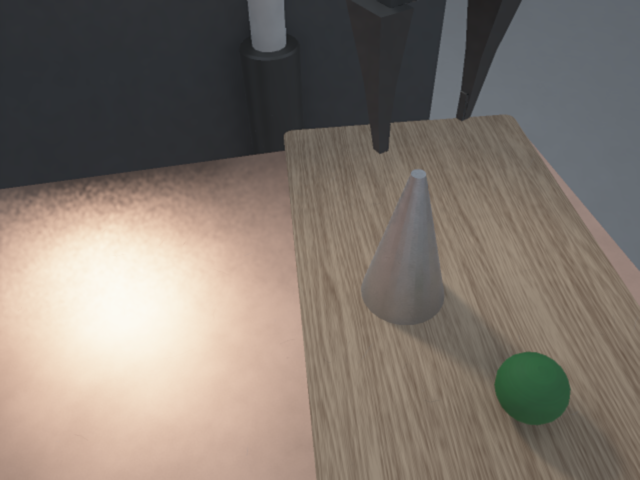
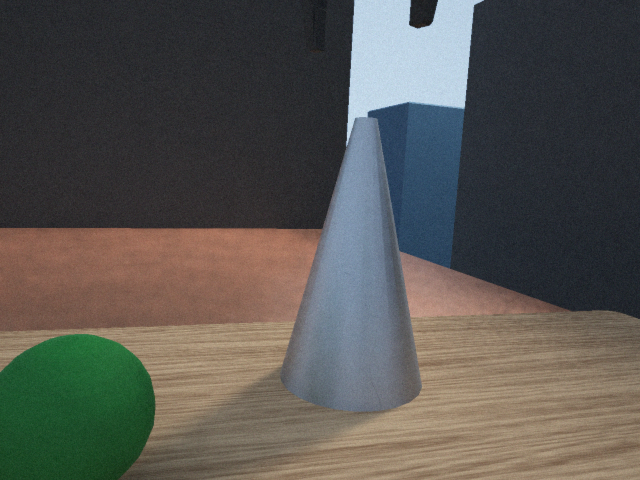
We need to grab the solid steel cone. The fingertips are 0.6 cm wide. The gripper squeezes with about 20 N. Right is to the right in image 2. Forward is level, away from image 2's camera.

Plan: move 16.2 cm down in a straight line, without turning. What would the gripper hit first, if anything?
The solid steel cone
